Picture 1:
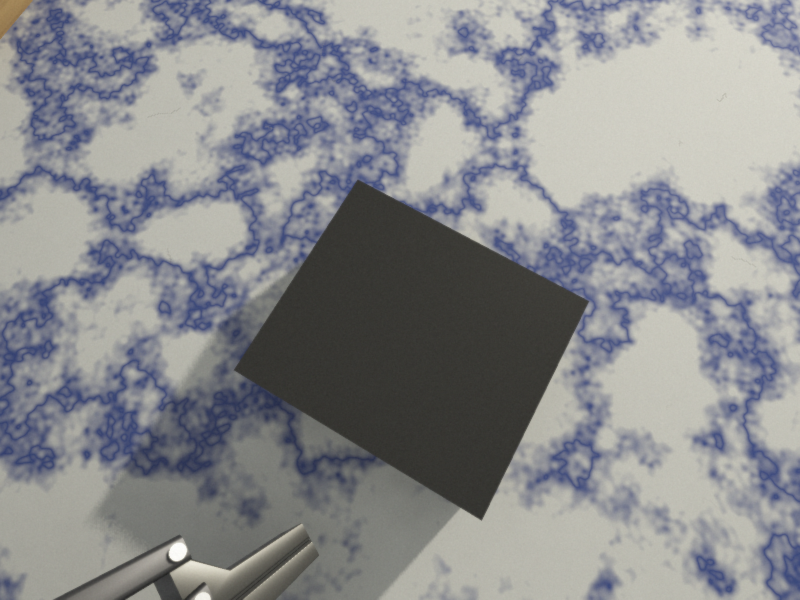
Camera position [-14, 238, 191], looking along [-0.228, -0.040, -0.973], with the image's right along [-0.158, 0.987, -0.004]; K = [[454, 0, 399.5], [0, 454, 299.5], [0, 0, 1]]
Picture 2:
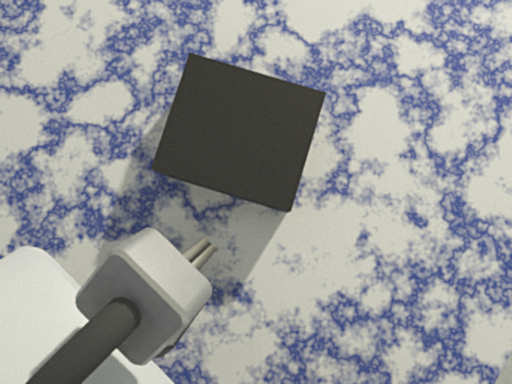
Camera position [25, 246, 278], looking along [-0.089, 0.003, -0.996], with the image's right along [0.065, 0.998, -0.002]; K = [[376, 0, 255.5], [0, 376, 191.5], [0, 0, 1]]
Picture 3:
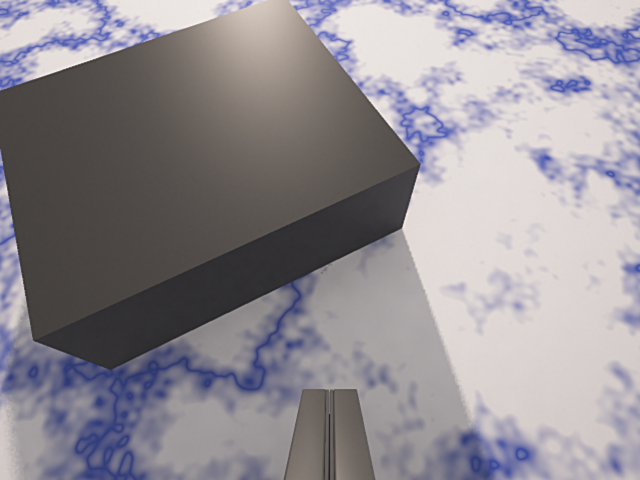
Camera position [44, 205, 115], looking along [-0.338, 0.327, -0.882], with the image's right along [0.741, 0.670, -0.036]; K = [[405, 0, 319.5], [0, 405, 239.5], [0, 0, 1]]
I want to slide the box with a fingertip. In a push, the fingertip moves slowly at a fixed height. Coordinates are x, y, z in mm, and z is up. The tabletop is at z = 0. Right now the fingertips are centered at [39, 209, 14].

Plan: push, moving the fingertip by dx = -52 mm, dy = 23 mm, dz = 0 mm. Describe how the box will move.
It slides along with almost no turn.

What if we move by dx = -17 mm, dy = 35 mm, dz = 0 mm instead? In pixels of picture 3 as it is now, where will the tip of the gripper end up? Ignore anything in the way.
[369, 274]

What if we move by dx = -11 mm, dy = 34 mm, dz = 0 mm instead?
[383, 288]
